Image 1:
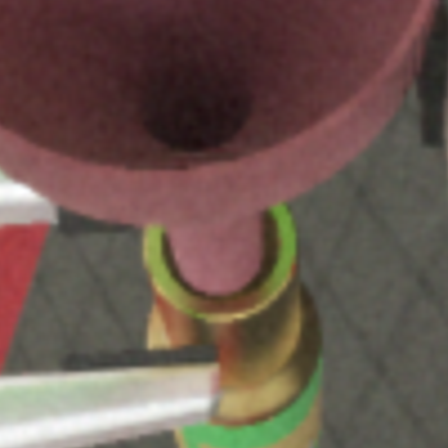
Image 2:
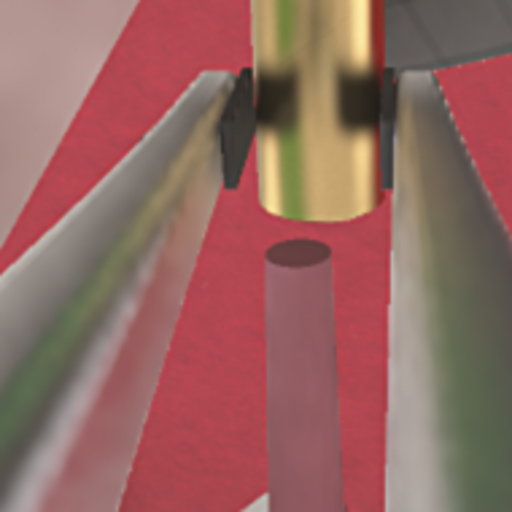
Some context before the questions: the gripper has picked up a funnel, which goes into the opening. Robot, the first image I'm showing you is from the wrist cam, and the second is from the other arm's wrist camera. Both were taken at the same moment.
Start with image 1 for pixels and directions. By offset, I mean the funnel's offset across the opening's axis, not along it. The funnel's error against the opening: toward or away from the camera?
Toward
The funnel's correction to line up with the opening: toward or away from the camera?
Away
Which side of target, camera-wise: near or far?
Near.
